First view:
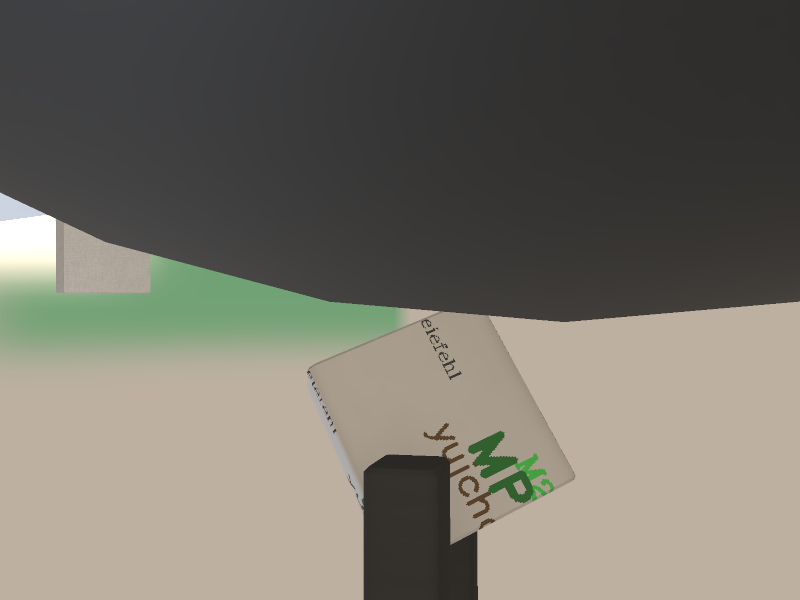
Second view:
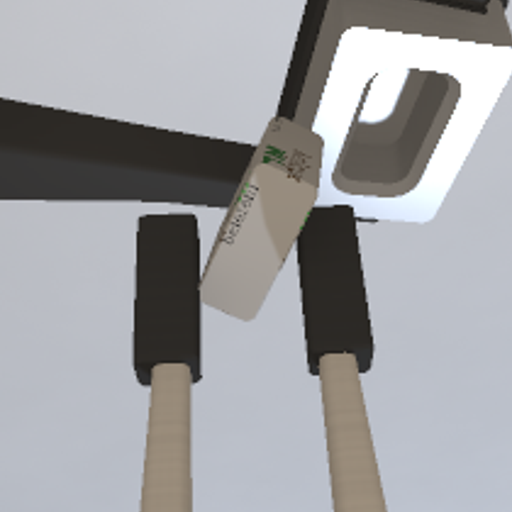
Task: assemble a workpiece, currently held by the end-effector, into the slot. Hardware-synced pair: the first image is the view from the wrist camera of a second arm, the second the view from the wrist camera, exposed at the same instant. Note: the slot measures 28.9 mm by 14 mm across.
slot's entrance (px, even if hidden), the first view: (422, 275)
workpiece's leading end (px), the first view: (392, 341)
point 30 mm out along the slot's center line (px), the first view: (423, 454)
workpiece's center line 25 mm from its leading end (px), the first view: (478, 516)
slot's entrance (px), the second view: (393, 137)
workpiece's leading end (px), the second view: (270, 187)
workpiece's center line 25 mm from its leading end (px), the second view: (255, 243)
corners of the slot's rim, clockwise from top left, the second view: (380, 73), (456, 82), (404, 192), (337, 186)
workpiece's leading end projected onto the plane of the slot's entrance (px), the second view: (266, 142)
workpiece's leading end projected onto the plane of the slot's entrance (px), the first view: (392, 259)
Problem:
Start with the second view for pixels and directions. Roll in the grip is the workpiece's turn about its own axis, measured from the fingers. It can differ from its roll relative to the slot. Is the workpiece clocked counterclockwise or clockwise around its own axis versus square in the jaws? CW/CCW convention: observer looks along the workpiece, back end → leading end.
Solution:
clockwise
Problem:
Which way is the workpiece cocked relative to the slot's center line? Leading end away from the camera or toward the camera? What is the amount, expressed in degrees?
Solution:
away, 29.3°
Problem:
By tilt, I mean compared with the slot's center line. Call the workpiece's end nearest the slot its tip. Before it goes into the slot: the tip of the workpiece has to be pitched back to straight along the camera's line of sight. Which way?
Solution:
Toward the lens
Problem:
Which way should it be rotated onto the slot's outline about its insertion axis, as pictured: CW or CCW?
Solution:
CCW
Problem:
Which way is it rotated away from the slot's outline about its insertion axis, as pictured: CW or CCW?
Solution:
CW
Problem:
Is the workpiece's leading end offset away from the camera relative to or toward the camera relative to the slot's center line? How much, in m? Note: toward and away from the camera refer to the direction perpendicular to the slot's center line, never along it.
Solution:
toward, 0.0037 m
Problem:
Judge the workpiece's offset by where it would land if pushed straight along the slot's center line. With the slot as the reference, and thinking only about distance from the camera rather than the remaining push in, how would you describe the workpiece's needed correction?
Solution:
Further from the camera
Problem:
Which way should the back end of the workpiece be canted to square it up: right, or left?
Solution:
It should be canted right.
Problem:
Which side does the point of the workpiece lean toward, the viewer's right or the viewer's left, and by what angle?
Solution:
The viewer's right, 3.9°
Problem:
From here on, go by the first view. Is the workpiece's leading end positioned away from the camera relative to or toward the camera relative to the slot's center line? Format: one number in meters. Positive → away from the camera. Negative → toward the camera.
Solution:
-0.0231
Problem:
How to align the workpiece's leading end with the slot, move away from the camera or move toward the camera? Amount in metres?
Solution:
away, 0.0231 m
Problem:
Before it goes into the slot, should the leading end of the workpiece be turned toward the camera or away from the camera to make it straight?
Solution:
toward
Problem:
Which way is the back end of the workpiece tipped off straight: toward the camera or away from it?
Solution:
The back end is tipped toward the camera.
